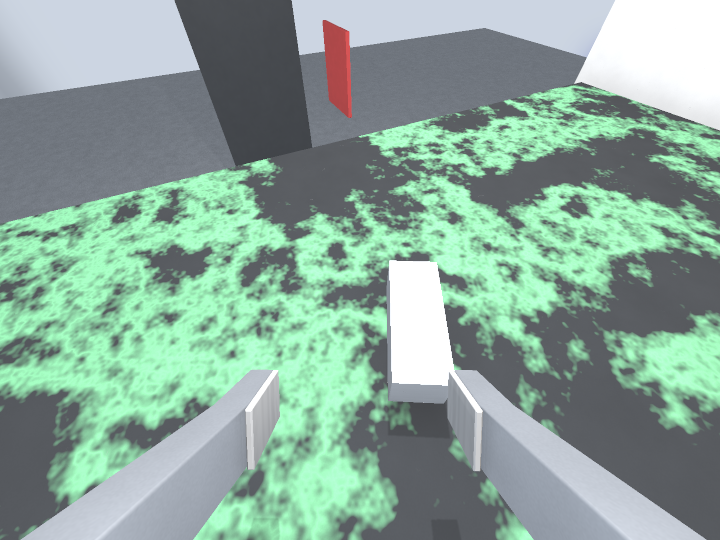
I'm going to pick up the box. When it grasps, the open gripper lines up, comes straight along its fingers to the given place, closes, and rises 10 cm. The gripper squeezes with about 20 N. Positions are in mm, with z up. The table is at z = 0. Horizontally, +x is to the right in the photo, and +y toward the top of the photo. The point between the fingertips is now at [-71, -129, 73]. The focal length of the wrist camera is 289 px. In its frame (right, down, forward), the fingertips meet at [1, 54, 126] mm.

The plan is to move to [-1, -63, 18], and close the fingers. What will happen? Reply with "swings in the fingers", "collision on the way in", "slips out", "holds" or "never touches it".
collision on the way in

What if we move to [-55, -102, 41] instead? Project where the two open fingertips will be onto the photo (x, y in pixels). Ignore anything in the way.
[327, 361] and [454, 361]

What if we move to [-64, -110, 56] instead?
[308, 366] and [448, 366]
